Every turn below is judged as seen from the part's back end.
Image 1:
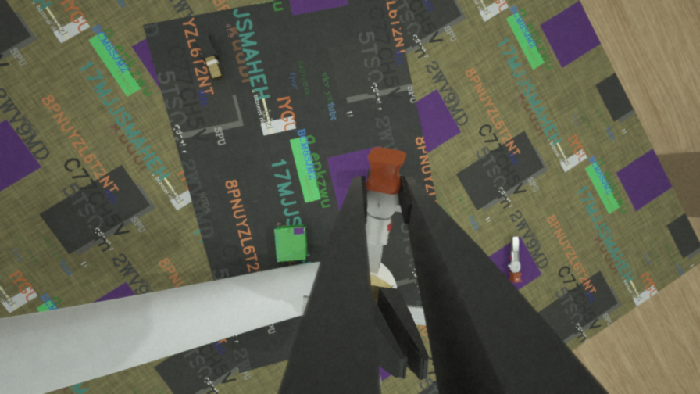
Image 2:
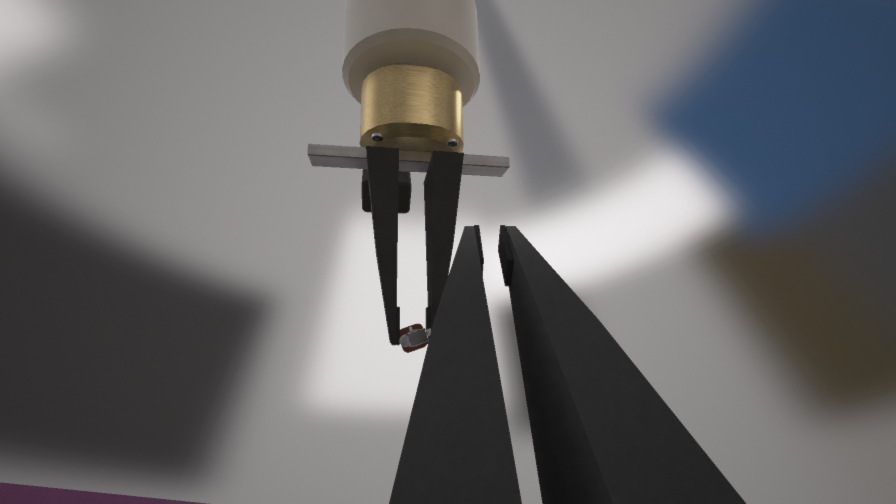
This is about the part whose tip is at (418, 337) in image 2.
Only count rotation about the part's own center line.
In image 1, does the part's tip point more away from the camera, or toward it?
Away
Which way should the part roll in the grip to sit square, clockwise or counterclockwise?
Counterclockwise
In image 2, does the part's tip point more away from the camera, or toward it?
Toward
